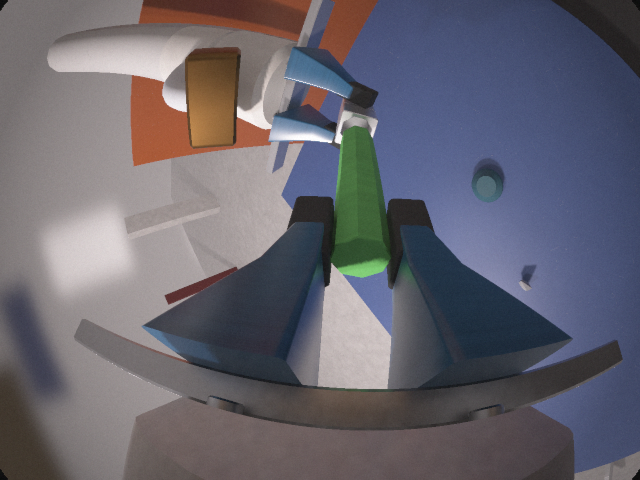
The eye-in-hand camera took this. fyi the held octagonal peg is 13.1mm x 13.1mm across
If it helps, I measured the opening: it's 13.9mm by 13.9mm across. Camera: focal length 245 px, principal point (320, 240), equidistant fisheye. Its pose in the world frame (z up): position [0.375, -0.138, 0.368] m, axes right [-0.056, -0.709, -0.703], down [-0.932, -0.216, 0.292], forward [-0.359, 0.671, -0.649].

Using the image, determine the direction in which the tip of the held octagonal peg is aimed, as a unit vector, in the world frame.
[0.41, 0.54, -0.73]
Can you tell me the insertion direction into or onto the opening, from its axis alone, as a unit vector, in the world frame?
[0.41, 0.54, -0.73]
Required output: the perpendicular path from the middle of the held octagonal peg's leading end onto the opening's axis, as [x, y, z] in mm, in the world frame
[0.0, 0.0, 0.0]
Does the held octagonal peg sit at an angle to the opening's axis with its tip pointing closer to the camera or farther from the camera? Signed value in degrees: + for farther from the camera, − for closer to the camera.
0
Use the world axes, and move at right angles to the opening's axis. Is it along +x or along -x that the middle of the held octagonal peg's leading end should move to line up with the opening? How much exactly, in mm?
0.0 mm
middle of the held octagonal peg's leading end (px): (356, 139)
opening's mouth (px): (356, 131)
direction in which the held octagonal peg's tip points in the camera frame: [0.11, -0.71, 0.70]
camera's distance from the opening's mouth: 12.2 cm
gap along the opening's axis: 11.4 mm
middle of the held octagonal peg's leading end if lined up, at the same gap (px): (356, 139)
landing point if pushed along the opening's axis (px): (356, 131)
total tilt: 0°
